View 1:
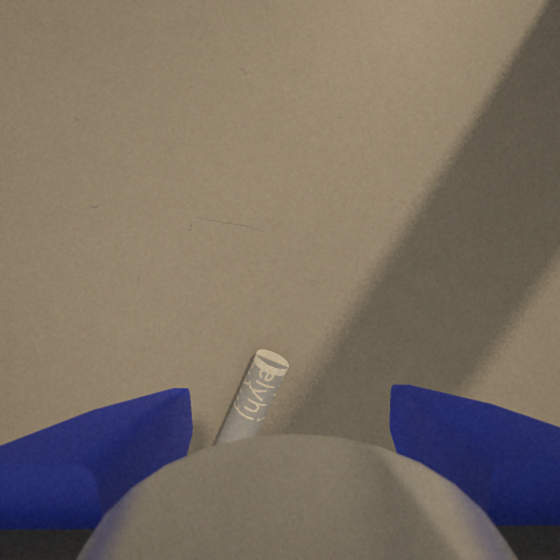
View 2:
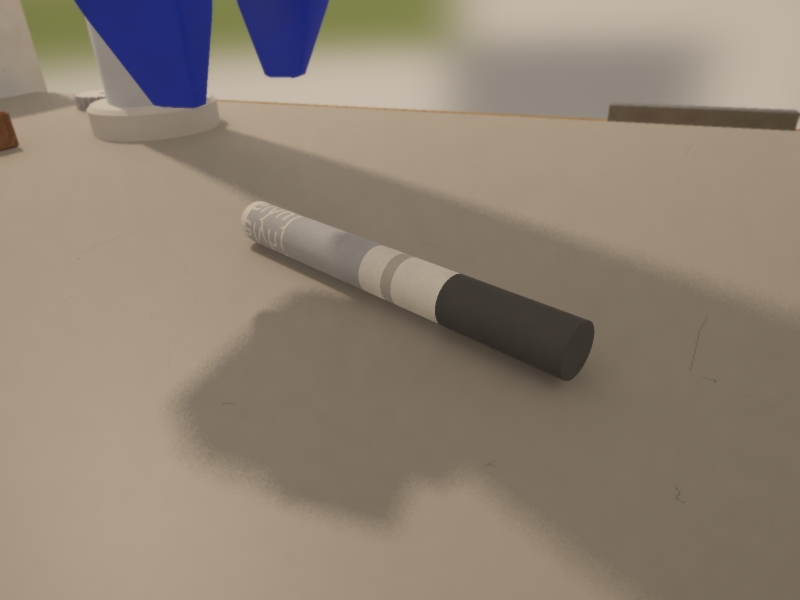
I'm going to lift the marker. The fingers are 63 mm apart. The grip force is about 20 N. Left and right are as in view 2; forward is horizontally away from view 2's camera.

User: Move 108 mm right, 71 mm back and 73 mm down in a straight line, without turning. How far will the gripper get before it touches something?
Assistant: About 91 mm
